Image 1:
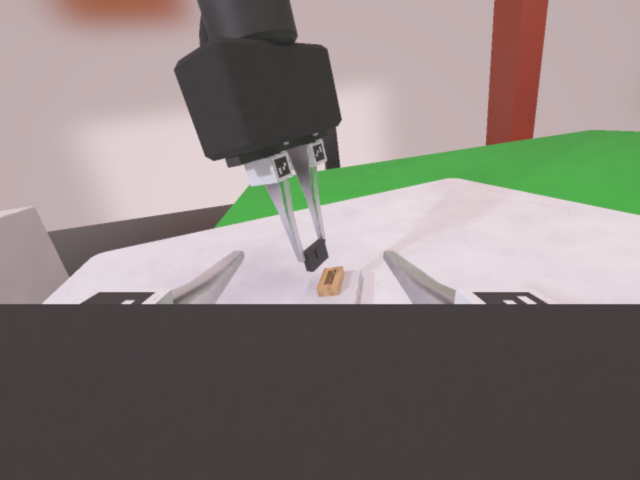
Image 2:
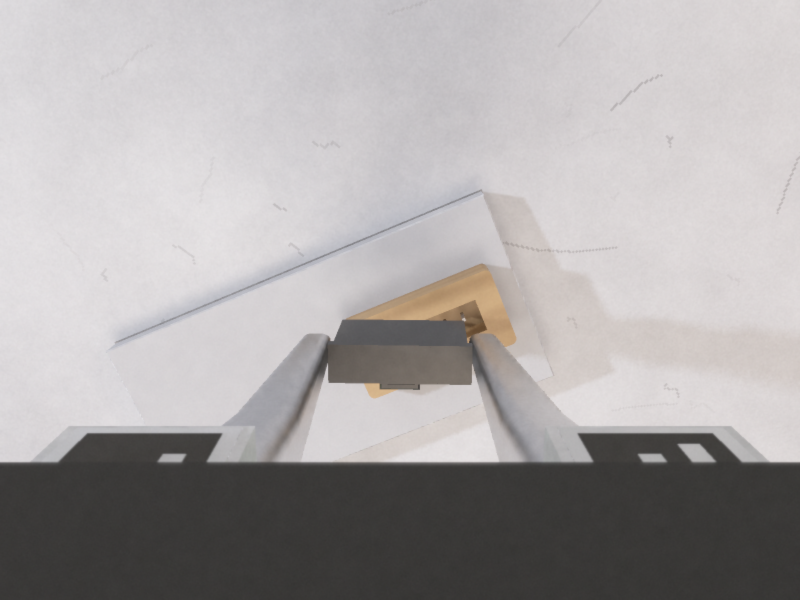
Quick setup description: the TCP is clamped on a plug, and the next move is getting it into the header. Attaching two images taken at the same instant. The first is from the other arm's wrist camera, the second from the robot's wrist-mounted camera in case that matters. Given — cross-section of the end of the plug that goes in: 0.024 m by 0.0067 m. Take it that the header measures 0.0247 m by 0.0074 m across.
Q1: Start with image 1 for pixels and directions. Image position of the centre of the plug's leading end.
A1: (318, 264)
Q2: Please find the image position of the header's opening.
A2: (330, 276)
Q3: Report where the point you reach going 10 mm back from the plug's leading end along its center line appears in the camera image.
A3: (315, 253)
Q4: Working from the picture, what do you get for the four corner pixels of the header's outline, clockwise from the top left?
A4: (328, 270), (336, 269), (332, 284), (323, 284)
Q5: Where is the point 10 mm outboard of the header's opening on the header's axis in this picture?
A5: (327, 266)
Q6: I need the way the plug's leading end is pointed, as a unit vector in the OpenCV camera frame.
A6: [0.25, 0.89, 0.37]
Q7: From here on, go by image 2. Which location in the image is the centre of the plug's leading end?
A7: (403, 335)
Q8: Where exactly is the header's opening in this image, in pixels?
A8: (428, 335)
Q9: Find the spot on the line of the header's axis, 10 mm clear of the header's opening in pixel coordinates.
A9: (430, 349)
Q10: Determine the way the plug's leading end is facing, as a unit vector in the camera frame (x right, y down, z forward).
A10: [0.04, -0.26, 0.97]
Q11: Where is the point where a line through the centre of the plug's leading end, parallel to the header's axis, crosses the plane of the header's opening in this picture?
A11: (402, 316)
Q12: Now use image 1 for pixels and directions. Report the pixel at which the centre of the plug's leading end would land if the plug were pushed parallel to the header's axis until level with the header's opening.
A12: (322, 279)
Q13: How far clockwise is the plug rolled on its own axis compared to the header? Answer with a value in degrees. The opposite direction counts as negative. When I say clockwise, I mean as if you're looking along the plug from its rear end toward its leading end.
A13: 22.7
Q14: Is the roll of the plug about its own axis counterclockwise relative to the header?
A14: No
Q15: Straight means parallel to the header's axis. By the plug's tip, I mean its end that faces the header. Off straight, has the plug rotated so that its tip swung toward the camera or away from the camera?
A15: Away from the camera
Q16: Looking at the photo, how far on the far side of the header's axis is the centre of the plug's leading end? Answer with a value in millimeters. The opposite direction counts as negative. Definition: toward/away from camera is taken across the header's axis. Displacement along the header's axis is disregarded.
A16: -1.5
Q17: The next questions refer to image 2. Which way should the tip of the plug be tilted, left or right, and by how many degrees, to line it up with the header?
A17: Left, 2.4 degrees
